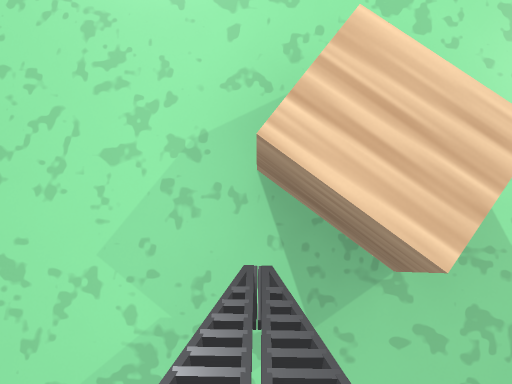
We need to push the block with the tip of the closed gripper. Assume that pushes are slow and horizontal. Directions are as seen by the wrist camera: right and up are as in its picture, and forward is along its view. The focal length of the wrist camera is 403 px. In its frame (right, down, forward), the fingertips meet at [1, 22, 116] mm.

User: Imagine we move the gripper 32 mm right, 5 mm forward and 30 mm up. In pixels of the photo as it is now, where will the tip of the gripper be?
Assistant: [363, 166]

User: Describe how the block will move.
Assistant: It slides along with almost no turn.

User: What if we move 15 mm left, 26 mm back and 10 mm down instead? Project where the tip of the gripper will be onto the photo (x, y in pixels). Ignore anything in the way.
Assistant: [189, 337]

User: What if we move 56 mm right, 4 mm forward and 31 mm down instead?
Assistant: [447, 372]

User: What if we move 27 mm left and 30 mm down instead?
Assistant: [163, 373]
